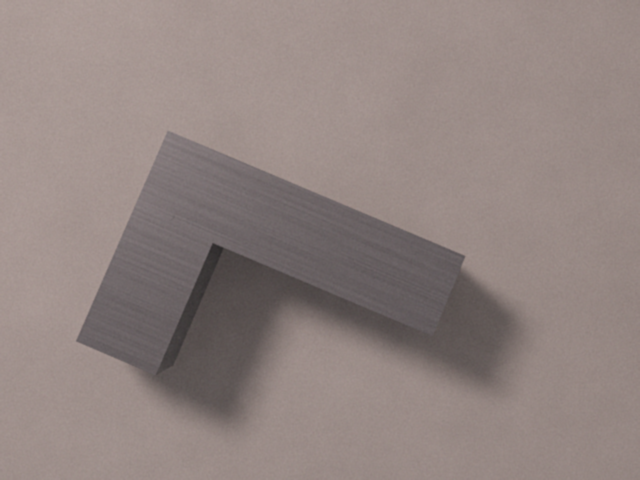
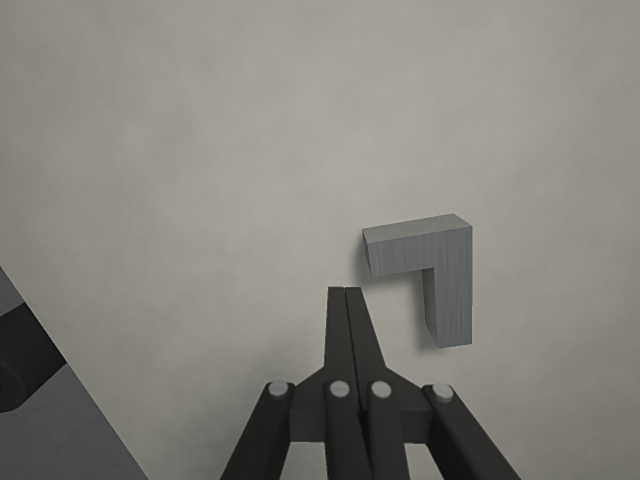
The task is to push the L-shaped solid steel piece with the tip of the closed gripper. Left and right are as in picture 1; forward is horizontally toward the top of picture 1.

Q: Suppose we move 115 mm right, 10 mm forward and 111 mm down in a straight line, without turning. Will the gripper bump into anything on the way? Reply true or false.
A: false
